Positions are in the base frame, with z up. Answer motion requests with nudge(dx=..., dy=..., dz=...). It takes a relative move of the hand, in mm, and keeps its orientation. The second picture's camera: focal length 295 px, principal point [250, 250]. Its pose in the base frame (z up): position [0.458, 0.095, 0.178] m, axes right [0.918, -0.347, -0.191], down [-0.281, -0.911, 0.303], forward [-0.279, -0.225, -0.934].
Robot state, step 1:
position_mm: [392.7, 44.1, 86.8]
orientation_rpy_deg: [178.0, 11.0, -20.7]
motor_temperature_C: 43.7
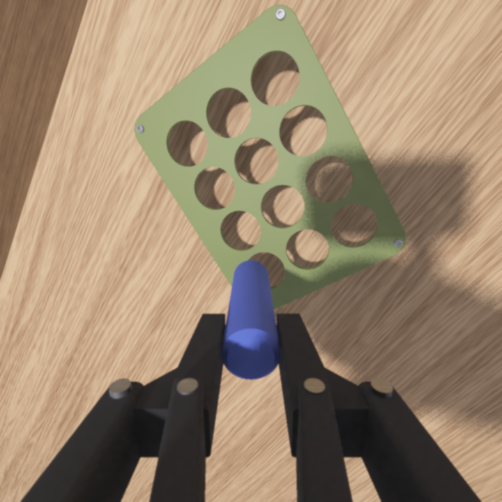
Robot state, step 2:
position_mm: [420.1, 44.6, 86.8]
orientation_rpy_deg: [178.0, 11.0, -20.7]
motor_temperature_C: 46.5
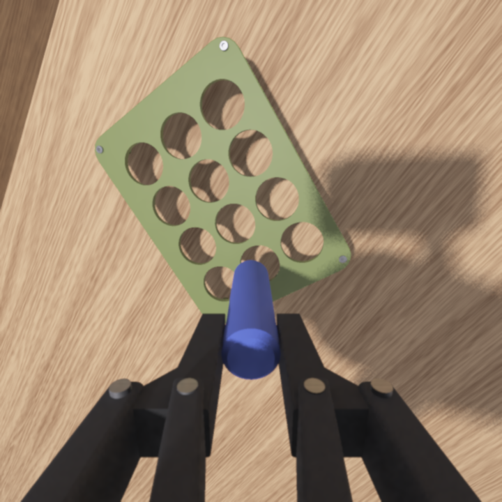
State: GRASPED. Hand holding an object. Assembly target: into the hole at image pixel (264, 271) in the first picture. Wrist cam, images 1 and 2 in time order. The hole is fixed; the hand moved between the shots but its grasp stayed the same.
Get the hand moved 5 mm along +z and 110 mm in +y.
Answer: nudge(dx=0.0, dy=110.0, dz=5.0)

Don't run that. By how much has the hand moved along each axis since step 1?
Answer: [27.4, 0.5, 0.0]
